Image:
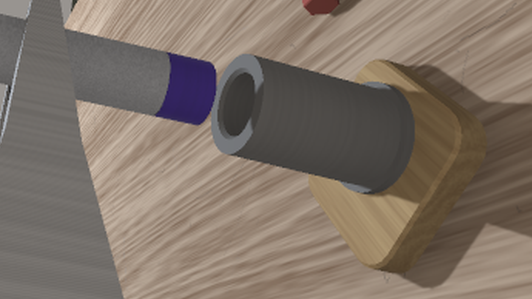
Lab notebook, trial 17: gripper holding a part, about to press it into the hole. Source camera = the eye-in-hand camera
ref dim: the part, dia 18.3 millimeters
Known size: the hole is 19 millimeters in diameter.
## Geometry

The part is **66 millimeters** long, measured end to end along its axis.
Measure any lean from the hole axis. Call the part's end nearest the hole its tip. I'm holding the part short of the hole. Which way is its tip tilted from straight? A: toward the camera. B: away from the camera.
A

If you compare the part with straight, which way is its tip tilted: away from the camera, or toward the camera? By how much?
Toward the camera, 2 degrees

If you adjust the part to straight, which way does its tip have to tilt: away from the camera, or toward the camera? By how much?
Away from the camera, 2 degrees

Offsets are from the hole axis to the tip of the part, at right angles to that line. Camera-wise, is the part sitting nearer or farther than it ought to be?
nearer

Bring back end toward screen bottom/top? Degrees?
Toward screen top, 2°

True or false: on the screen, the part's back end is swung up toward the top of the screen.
False
